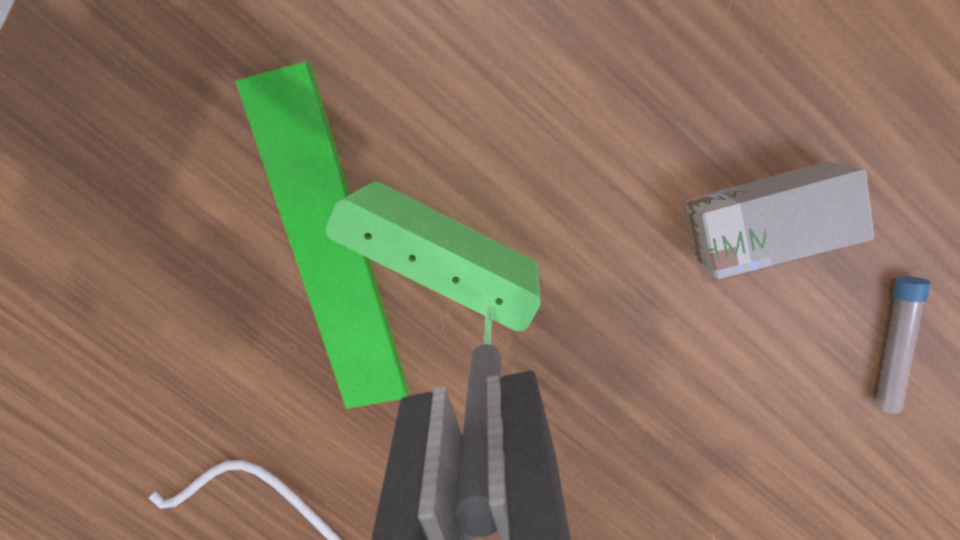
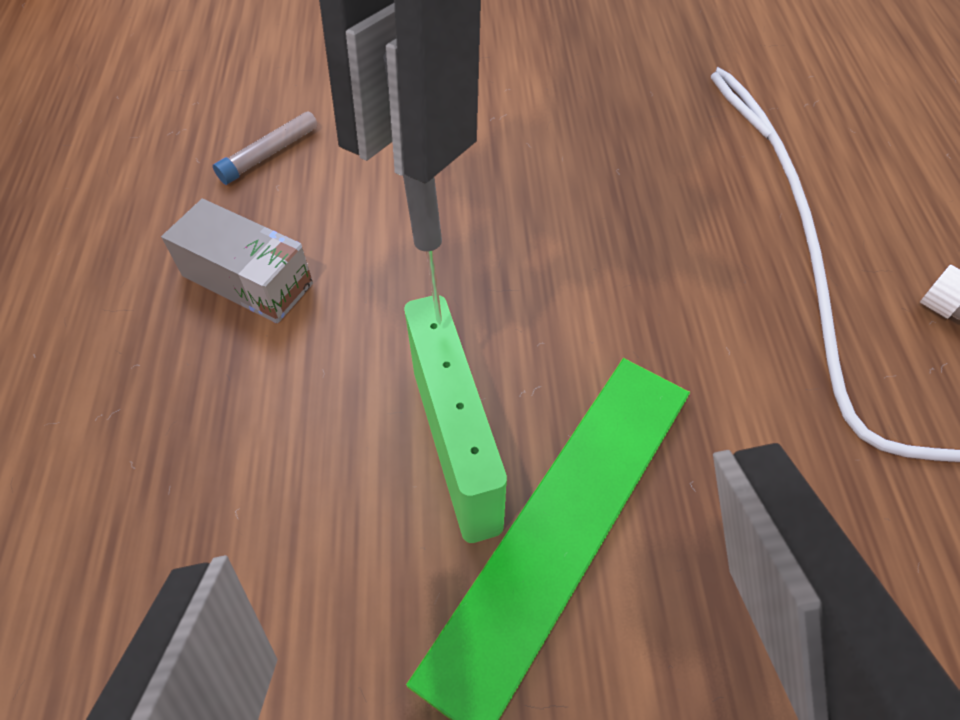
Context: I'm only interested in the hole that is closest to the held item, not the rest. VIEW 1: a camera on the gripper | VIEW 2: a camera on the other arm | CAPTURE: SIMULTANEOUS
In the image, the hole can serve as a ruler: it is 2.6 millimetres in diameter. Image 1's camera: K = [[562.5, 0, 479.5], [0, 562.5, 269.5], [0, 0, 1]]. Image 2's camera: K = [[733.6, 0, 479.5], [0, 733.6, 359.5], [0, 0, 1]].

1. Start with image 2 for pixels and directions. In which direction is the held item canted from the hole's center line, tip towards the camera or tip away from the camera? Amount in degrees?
1.9° towards
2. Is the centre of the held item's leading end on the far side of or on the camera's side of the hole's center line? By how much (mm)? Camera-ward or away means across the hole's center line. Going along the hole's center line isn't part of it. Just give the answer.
2.5 mm to the camera's side
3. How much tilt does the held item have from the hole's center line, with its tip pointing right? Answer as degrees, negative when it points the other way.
2.0
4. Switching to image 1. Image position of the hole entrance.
(499,301)
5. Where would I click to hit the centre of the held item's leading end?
(488,305)
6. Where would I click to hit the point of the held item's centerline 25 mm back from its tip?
(487,335)
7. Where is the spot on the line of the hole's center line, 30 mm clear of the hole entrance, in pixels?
(494,338)
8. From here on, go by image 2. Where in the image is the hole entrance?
(433,326)
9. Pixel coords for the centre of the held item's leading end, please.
(439,325)
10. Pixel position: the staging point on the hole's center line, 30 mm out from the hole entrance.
(428,268)
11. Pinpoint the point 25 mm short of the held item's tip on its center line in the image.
(432,275)
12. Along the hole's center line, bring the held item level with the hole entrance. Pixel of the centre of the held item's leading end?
(440,331)
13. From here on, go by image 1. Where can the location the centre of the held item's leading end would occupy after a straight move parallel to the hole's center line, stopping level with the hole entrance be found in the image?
(489,301)
